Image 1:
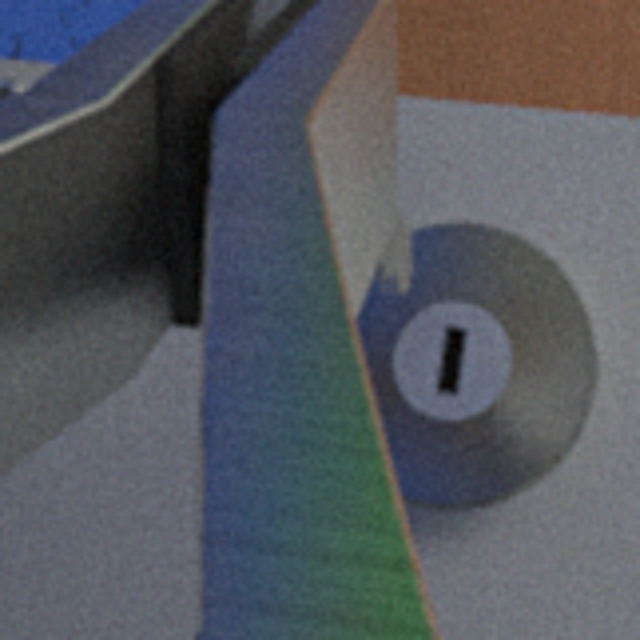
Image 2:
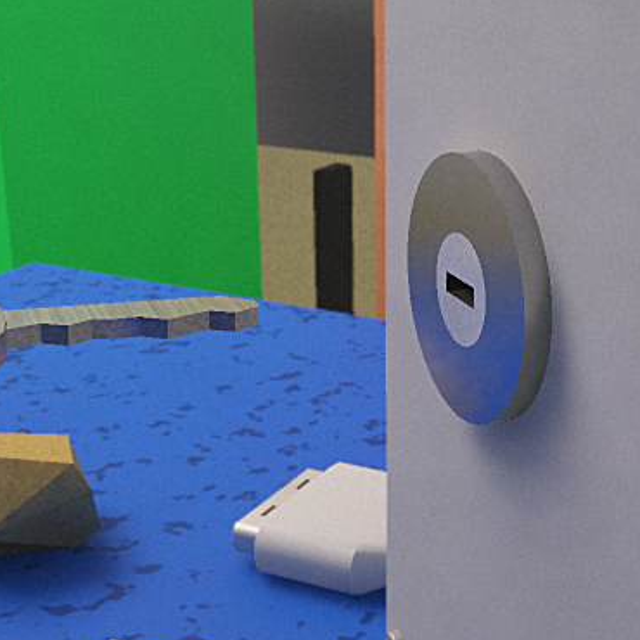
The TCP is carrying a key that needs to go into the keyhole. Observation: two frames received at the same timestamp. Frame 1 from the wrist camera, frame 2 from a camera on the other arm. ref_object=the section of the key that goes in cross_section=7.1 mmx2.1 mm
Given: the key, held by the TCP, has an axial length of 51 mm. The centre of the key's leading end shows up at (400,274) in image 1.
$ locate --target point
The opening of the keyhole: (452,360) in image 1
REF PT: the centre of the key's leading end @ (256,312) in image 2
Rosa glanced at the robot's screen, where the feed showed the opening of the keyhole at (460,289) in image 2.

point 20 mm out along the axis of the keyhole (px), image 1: (409,308)
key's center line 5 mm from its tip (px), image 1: (390,258)
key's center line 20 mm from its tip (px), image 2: (57,327)
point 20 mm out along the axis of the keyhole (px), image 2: (289,310)
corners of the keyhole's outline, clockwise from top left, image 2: (446,270), (474,288), (474,309), (446,291)
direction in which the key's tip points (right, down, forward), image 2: [0.88, -0.07, 0.46]
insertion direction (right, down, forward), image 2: [0.88, -0.12, 0.45]
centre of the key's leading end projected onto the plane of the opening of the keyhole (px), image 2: (451,288)
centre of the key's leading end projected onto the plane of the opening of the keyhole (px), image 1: (450,338)

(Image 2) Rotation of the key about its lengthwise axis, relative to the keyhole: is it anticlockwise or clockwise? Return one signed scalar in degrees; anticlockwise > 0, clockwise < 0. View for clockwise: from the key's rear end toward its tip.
0

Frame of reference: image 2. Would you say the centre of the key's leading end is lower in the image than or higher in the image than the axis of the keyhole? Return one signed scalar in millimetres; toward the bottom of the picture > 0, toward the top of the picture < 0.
-0.2

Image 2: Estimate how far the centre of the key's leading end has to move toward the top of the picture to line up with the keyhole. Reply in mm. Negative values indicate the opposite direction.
-0.2

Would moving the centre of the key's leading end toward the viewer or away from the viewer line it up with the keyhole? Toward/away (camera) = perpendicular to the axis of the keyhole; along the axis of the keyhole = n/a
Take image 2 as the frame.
toward

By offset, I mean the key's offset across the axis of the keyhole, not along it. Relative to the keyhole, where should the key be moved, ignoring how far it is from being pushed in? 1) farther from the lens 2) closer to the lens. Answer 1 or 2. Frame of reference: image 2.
2

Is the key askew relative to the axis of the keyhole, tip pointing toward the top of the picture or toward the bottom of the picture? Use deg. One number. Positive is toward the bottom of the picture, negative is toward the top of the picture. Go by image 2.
3

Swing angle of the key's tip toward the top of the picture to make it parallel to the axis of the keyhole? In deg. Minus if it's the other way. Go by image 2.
3
